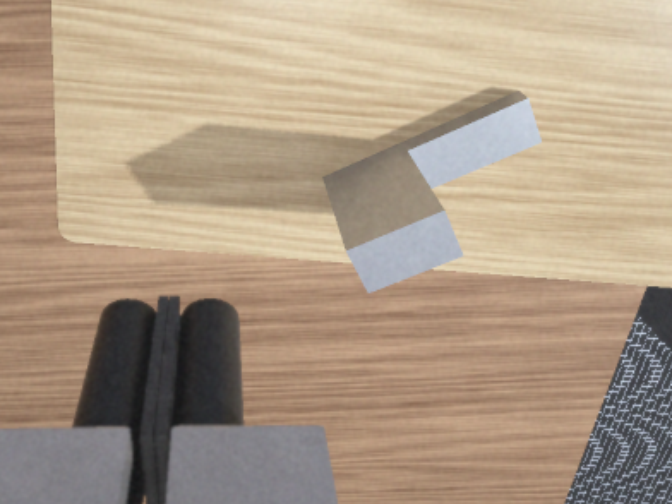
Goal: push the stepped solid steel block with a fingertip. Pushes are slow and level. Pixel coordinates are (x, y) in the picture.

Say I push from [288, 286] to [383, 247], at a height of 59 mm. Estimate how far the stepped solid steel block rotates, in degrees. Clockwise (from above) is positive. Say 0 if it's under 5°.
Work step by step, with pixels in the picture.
In the picture, it goes mostly right.
The center of mass is at [401, 199]. Projected to the push's height, it's at [417, 228].
The push's line passes through the center of mass.
Pushing right, through the center of mass, slides it with almost no turn.
Answer: 0
